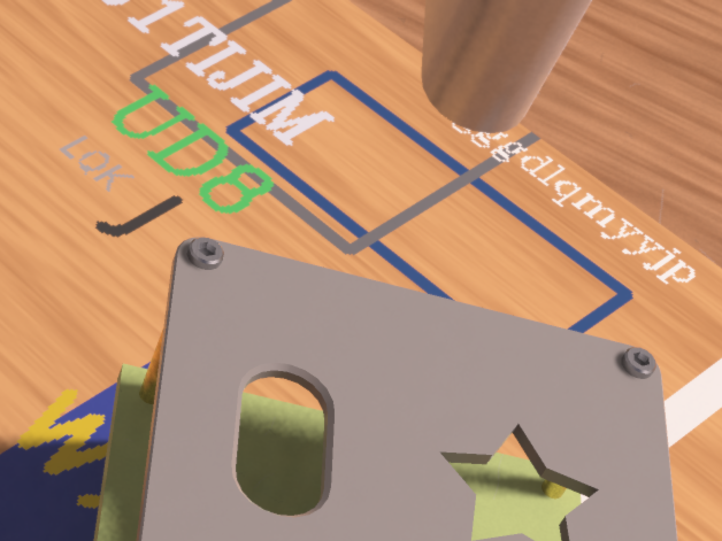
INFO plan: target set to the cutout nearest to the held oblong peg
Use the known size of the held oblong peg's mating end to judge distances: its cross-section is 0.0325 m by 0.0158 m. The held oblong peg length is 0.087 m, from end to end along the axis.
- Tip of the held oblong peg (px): (474, 50)
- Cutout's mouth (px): (284, 437)
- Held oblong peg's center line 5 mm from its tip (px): (487, 25)
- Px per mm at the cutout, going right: 5.6
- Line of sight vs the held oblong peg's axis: 49°
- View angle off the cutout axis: 42°
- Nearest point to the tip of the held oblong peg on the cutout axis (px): (470, 54)
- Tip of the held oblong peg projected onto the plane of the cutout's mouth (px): (288, 433)
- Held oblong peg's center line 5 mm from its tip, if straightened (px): (487, 23)
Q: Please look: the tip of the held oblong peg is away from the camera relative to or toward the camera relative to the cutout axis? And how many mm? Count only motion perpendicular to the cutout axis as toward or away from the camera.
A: Away, 1 mm
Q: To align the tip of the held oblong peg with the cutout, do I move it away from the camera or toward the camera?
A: Toward
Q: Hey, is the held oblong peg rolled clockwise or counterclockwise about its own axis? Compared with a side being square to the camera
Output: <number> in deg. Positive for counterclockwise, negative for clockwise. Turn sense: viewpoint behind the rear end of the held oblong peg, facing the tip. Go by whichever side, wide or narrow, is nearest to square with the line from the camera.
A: +18
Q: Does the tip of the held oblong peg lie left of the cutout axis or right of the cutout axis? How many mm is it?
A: 0 mm
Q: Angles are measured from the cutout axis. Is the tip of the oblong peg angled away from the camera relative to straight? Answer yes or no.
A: yes
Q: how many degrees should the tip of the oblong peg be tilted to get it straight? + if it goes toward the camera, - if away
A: +6°
